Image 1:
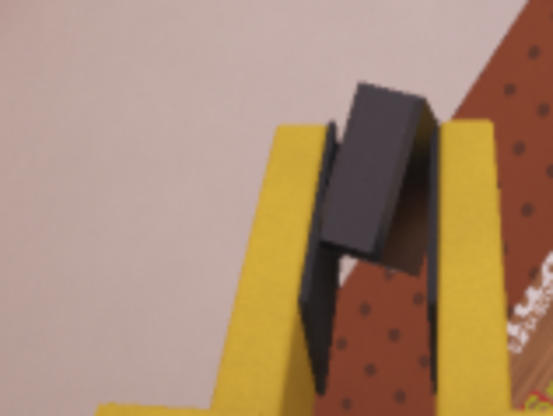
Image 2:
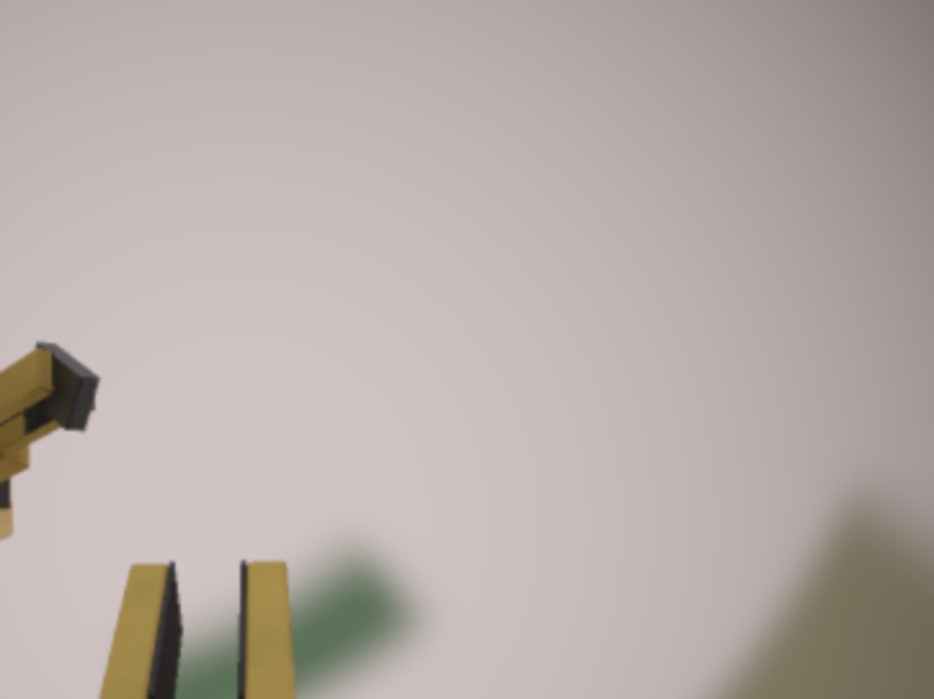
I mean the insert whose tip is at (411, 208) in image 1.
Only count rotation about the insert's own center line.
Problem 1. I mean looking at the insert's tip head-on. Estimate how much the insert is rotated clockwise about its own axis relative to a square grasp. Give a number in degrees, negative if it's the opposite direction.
-16

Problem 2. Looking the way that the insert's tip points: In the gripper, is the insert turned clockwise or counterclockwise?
Clockwise

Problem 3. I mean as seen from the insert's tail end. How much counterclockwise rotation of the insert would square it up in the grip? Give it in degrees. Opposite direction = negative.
+16

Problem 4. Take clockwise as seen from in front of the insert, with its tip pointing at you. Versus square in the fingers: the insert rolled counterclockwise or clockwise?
Counterclockwise
